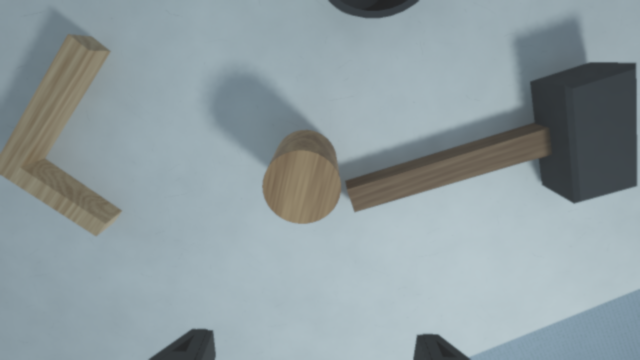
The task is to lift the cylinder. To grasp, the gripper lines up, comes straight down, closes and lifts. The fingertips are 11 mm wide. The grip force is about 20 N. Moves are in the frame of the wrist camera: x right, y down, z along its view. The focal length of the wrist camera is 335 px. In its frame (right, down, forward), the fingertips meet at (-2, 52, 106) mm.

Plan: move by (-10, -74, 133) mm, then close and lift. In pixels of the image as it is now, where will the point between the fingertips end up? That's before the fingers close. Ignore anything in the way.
(303, 149)

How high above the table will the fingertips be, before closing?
47 mm

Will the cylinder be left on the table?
Yes

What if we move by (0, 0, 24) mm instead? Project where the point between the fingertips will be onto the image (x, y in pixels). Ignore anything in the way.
(315, 313)

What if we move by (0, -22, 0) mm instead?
(314, 275)
